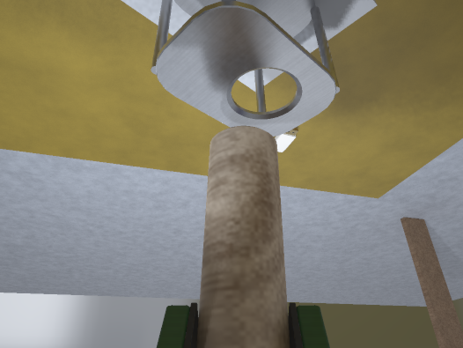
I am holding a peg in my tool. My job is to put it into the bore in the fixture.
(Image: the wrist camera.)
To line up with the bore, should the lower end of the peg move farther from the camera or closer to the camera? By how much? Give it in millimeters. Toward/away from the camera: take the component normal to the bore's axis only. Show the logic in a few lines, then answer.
Leading end at x=243, y=143, bore at x=264, y=95
Gap along the axis ≈ 21.0 mm
Pushed straight in, it lands at x=242, y=106
Its miss has a component of 9.3 px farther from the camera
Scale that way ≈ 1.48 px/mm
Offset = 9.3 / 1.48 = 6.3 mm
Answer: 6.3 mm closer
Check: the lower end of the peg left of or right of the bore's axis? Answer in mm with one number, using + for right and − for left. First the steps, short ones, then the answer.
Leading end at x=243, y=143, bore at x=264, y=95
Gap along the axis ≈ 21.0 mm
Pushed straight in, it lands at x=242, y=106
Its miss has a component of 23.0 px left
Scale that way ≈ 2.2 px/mm
Offset = 23.0 / 2.2 = 10.5 mm
Answer: -10.5
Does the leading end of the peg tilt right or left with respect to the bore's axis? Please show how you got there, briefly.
Leading end at x=243, y=143
50 mm back along its center line: x=243, y=261
If it were straight, that would be at x=248, y=261
The difference has a component of 5.2 px left
At about 2.86 px/mm, that's 5.2 / 2.86 = 1.8 mm
Its back end leans asin(1.8 / 50) = 2° that way, so its leading end points right
Answer: right
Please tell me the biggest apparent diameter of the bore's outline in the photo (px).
66
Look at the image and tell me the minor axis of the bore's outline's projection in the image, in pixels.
45
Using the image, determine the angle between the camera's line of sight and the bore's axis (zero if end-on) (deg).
47
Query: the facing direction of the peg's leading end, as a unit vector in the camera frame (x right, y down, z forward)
[0.00, -0.83, 0.56]
